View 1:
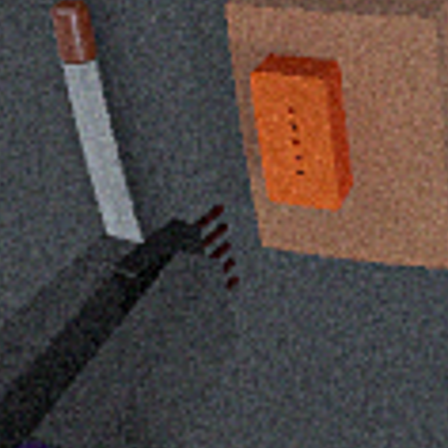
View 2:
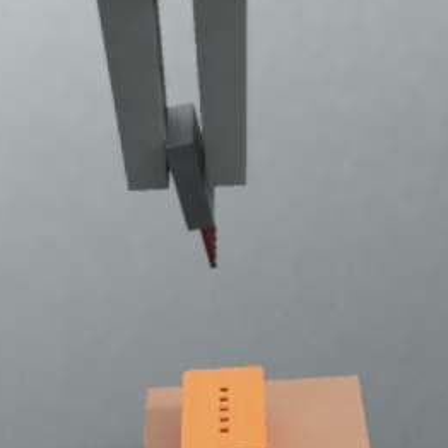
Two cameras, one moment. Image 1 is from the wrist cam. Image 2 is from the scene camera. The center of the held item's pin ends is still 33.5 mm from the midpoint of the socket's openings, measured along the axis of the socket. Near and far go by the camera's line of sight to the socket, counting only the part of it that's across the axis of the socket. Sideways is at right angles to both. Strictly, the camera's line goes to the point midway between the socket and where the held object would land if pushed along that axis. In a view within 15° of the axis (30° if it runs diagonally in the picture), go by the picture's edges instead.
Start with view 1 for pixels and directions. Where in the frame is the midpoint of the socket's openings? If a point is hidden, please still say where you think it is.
(294, 143)

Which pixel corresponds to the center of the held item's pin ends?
(228, 243)

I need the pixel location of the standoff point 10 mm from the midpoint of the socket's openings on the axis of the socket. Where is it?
(276, 168)

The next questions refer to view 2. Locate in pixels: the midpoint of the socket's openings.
(223, 409)

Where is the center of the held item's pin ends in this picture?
(213, 248)

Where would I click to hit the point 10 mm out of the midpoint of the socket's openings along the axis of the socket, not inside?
(220, 362)

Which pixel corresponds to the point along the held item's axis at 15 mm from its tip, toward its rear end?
(192, 171)

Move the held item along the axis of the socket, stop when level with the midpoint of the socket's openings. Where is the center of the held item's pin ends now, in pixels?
(225, 411)

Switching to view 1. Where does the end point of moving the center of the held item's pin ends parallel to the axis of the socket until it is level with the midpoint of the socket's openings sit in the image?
(297, 148)

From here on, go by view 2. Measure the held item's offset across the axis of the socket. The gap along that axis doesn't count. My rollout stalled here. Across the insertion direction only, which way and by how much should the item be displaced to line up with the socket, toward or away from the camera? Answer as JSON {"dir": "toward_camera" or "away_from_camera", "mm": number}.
{"dir": "away_from_camera", "mm": 1.1}

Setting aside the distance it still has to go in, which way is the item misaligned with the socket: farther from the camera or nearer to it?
Nearer

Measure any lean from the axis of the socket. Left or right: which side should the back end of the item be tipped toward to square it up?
Right
